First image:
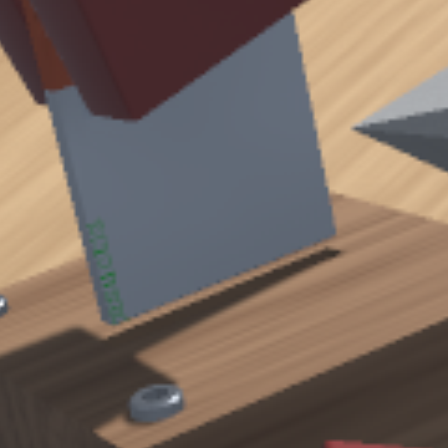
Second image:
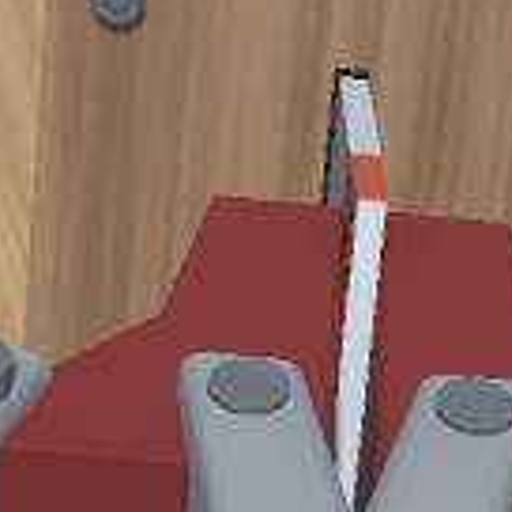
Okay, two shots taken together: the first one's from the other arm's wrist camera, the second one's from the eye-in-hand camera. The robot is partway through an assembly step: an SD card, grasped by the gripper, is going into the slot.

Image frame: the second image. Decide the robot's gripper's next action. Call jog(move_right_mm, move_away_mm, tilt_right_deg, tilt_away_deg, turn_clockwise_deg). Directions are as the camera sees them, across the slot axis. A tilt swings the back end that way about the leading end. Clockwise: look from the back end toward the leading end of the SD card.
jog(0.0, 0.1, 0, 0, 0)
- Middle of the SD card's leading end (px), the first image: (221, 278)
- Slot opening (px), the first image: (224, 295)
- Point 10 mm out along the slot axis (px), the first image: (201, 193)
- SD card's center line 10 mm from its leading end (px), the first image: (198, 175)
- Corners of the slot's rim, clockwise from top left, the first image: (99, 340), (327, 247), (345, 252), (113, 347)
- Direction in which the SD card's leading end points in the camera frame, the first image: [0.25, 0.91, 0.34]
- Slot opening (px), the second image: (336, 220)
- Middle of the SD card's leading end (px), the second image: (337, 225)
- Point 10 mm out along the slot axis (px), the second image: (341, 260)
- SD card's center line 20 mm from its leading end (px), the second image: (346, 314)
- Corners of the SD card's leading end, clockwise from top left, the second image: (340, 76), (367, 79), (335, 368), (310, 366)
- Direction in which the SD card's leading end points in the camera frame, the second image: [-0.07, -0.26, 0.96]
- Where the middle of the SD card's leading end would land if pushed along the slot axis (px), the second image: (337, 219)
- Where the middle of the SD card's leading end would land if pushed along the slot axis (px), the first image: (225, 295)
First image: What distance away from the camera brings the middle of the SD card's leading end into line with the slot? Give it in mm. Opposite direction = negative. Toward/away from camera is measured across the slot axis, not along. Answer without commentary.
0.0
